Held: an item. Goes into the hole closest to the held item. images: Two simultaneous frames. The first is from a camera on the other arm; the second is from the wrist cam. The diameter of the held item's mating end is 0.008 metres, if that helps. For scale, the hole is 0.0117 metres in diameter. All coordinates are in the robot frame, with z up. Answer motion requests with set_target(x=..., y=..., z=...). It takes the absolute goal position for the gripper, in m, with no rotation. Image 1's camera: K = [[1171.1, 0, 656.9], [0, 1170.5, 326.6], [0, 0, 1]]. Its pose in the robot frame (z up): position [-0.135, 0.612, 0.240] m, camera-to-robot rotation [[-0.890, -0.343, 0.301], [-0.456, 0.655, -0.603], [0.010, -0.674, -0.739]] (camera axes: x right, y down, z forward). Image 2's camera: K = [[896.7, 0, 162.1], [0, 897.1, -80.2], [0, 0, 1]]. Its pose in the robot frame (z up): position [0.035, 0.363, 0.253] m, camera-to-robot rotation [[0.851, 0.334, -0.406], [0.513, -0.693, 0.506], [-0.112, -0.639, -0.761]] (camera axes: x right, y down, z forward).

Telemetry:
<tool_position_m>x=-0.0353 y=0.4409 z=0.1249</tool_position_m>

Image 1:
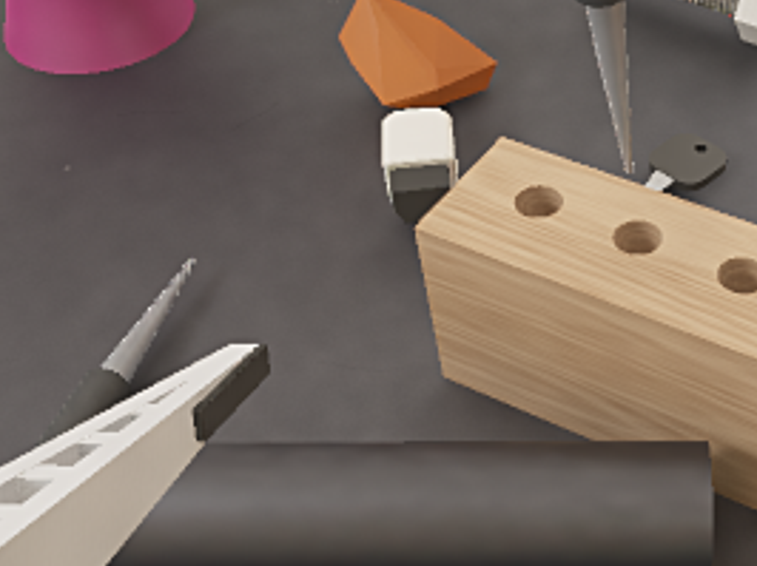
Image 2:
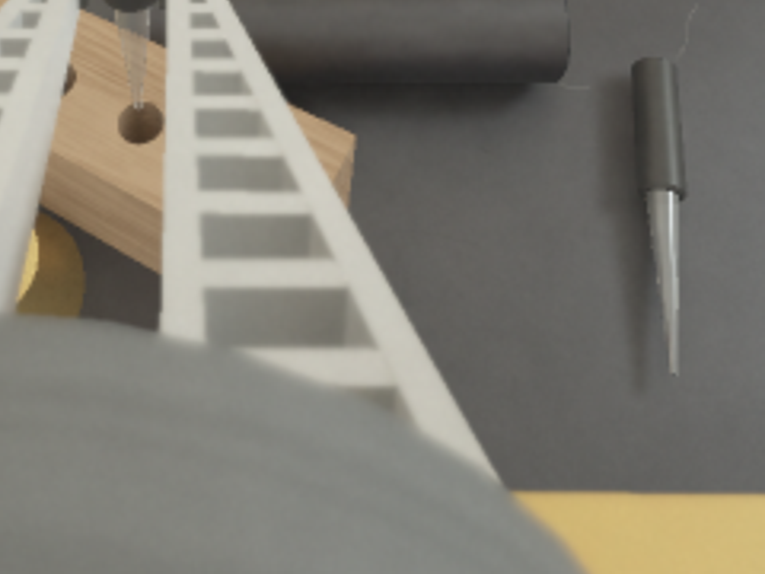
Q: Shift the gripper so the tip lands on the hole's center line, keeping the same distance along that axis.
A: set_target(x=-0.0389, y=0.4439, z=0.1249)
